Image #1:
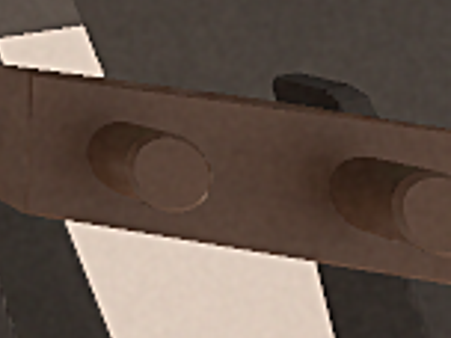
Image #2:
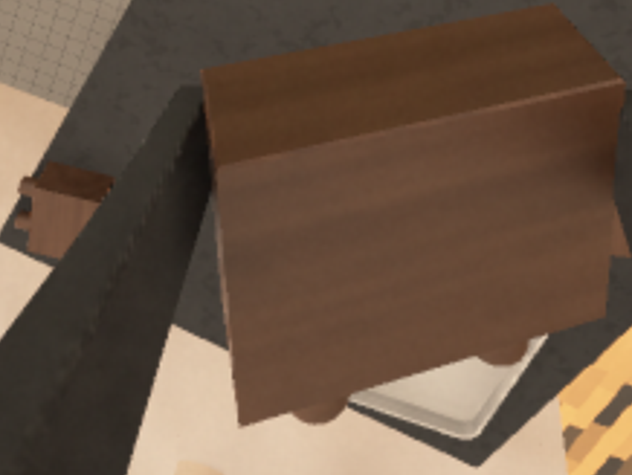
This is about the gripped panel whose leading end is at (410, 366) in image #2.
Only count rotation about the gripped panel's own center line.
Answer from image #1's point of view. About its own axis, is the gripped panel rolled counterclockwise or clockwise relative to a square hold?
clockwise
